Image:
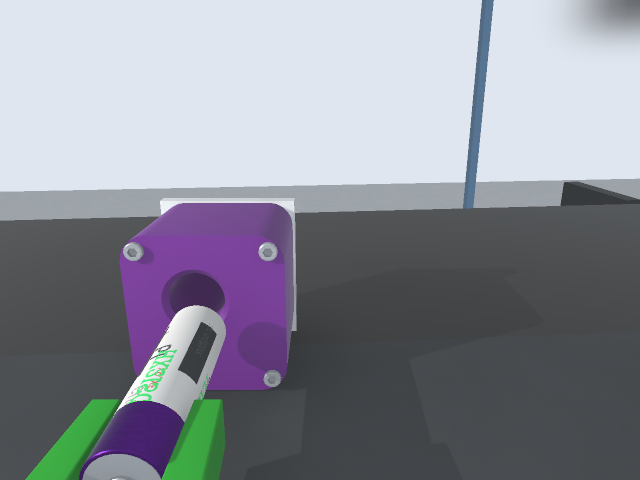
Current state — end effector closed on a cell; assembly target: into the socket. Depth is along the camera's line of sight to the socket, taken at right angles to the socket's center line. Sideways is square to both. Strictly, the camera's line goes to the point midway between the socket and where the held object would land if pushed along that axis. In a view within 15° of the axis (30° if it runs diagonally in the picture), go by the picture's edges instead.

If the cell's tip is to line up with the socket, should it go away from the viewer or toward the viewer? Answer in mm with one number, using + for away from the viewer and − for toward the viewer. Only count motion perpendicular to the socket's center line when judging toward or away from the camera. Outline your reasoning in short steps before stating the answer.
Tip at [198, 329], socket at [195, 301]
Gap along the axis ≈ 9.3 mm
Pushed straight in, it lands at [205, 317]
Its miss has a component of 9.6 px away from the viewer
Scale that way ≈ 2.56 px/mm
Offset = 9.6 / 2.56 = 3.8 mm
Final answer: -3.8
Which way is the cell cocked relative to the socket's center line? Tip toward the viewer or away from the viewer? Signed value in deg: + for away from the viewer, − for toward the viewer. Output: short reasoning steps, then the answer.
Tip at [198, 329]
50 mm back along its center line: [147, 435]
If it were straight, that would be at [147, 431]
The difference has a component of 2.8 px away from the viewer
At about 3.53 px/mm, that's 2.8 / 3.53 = 0.8 mm
Its back end leans asin(0.8 / 50) = 1° that way, so its tip points toward the viewer
Final answer: -1
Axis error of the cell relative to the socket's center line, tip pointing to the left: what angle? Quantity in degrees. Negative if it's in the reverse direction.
+1
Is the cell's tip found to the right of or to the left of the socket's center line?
right
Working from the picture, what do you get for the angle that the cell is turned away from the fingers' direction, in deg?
2°
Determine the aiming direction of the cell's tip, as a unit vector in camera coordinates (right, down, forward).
[0.00, -0.32, 0.95]
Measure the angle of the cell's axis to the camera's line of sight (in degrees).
32°
